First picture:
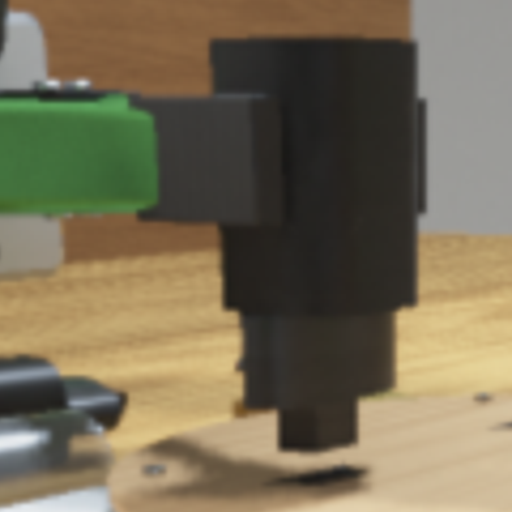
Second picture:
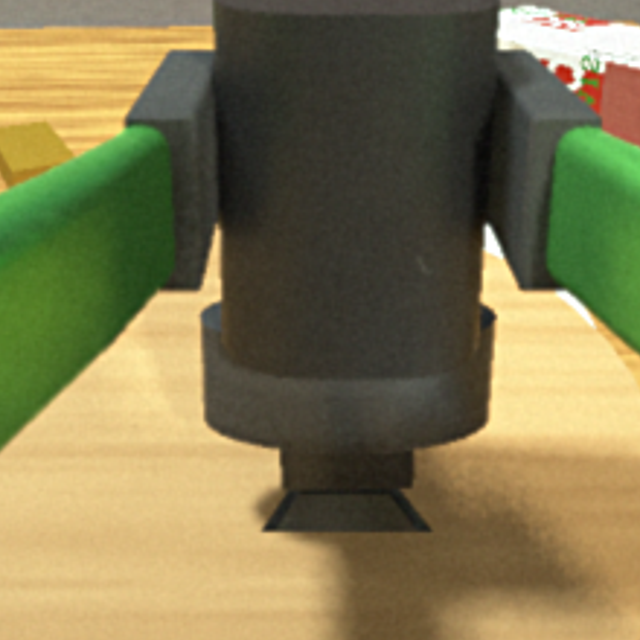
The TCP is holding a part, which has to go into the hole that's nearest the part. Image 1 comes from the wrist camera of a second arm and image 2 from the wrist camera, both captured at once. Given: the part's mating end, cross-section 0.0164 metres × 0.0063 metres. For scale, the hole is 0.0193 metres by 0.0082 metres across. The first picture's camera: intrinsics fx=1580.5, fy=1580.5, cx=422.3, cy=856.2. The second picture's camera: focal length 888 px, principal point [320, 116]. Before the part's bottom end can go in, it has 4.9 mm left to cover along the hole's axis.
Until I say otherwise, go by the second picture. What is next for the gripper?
It's lined up and straight, so guide it straight in.
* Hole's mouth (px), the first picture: [325, 476]
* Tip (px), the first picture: [324, 447]
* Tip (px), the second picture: [345, 473]
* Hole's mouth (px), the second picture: [345, 504]
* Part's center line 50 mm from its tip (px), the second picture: [352, 92]
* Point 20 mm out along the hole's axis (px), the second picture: [347, 368]
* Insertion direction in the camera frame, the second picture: [-0.01, 0.96, 0.29]
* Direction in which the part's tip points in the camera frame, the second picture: [-0.01, 0.96, 0.29]
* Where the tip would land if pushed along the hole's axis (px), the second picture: [345, 504]
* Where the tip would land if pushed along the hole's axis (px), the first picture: [325, 476]
